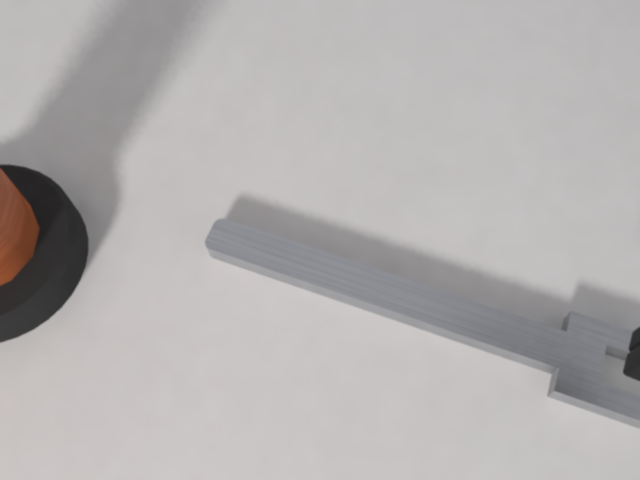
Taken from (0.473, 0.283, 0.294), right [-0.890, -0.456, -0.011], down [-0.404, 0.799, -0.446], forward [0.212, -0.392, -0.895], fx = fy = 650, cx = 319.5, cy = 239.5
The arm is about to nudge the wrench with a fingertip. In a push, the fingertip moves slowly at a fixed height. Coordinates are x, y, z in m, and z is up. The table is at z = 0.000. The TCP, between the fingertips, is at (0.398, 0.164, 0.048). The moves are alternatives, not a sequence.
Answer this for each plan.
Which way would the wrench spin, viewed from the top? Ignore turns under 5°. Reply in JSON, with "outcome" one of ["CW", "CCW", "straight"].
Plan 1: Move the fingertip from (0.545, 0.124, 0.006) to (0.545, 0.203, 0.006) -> {"outcome": "CCW"}
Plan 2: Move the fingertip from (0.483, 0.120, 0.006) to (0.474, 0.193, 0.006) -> {"outcome": "CCW"}
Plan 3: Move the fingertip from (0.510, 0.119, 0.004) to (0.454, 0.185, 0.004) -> {"outcome": "straight"}
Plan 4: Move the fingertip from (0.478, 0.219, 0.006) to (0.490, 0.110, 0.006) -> {"outcome": "CW"}
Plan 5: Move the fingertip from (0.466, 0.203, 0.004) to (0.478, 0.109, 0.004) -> {"outcome": "CCW"}
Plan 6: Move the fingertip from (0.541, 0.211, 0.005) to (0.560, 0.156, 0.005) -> {"outcome": "CW"}
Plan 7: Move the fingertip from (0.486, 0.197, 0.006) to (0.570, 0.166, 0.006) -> {"outcome": "CW"}
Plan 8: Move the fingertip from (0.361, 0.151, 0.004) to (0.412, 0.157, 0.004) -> {"outcome": "straight"}
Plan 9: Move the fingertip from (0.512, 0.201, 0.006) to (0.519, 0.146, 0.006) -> {"outcome": "CW"}
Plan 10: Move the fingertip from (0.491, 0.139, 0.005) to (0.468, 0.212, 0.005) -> {"outcome": "CCW"}
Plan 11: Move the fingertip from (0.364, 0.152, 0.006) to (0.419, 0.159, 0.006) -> {"outcome": "straight"}
